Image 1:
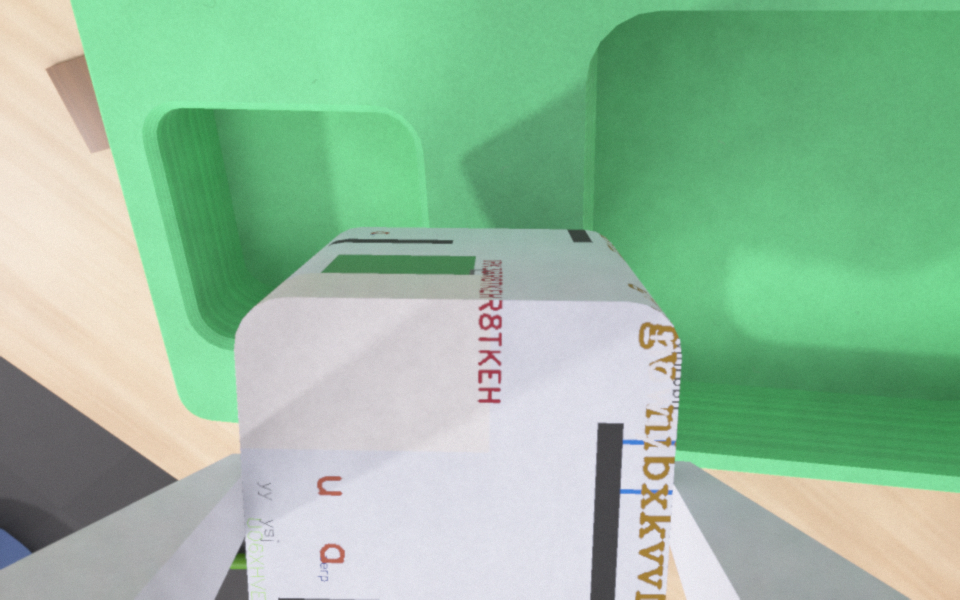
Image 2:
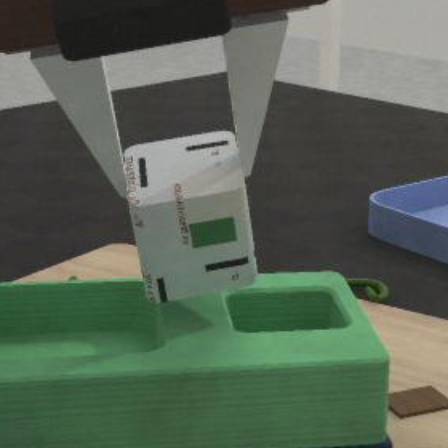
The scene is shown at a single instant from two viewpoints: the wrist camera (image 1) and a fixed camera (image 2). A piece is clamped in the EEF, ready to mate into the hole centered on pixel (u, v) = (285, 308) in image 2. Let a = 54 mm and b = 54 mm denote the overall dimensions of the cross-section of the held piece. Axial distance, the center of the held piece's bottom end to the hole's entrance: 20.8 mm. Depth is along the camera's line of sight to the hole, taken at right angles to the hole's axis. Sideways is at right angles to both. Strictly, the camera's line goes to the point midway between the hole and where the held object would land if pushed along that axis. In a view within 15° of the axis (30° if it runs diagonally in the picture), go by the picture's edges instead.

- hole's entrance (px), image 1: [294, 240]
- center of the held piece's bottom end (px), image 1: [471, 369]
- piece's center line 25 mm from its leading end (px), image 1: [466, 417]
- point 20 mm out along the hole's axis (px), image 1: [255, 287]
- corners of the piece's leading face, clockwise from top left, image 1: [325, 226], [620, 230], [607, 502], [334, 497]
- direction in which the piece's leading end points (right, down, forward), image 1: [0.02, -0.23, 0.97]
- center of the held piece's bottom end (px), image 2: [198, 261]
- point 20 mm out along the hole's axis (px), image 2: [286, 269]
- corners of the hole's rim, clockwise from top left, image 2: [223, 290], [329, 286], [351, 326], [236, 331]
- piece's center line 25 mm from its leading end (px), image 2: [191, 220]
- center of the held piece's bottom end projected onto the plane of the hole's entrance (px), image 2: [198, 300]
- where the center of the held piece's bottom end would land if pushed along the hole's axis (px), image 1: [491, 312]
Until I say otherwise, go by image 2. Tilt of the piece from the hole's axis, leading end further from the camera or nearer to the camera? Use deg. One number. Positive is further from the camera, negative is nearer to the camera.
18.4
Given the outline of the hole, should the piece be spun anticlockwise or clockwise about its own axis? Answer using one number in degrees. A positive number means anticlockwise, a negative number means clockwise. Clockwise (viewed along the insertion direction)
1.0
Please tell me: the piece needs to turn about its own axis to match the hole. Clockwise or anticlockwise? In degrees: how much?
1.0° anticlockwise
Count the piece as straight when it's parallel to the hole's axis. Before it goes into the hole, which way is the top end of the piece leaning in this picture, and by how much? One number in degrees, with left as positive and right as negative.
7.7°
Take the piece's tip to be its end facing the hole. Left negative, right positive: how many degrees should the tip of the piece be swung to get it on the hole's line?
-7.7°
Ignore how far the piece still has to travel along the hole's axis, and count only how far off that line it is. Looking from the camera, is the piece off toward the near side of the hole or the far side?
Far side
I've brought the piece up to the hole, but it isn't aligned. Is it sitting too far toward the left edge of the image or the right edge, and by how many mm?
The left edge, 43.4 mm
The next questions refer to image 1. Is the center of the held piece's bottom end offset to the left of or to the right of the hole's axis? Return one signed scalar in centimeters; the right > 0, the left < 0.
4.33
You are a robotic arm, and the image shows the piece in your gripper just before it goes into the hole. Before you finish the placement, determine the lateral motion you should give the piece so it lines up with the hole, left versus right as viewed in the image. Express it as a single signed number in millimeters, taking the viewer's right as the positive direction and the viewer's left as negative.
-43.3 mm
